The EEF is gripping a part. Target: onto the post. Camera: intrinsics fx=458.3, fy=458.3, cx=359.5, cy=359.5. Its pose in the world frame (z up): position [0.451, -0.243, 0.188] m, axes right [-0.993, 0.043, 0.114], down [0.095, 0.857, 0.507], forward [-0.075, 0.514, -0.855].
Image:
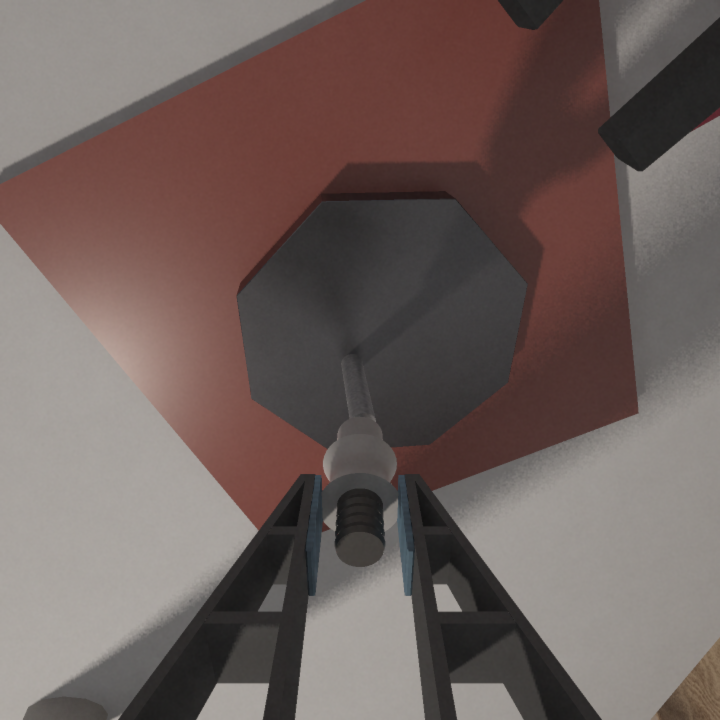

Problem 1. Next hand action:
Swing the part's tail end 6° to the right and 7° away from the viewer, pivoting on its leading end. Shift the part 1.8 mm to the right and 1.4 mm away from the viewer. Then push it straight on.
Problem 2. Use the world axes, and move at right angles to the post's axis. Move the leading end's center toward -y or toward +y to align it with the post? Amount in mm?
+y, 1.2 mm
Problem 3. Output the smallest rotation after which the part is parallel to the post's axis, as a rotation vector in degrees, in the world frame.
[-6, -6, 0]
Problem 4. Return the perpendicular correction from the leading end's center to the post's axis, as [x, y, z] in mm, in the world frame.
[-2.0, 1.2, 0.0]
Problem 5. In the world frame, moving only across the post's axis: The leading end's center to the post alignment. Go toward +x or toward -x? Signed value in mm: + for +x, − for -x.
-2.0
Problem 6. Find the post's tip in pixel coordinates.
[363, 423]
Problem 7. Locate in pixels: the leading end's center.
[359, 435]
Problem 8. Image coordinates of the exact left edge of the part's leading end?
[337, 438]
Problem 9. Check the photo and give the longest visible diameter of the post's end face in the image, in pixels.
26 px
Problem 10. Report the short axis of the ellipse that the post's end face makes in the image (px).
20 px
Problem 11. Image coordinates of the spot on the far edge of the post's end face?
[365, 433]
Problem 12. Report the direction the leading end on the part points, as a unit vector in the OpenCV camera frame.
[0.00, -0.42, 0.91]
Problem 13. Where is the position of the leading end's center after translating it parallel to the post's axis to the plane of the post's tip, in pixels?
[357, 421]
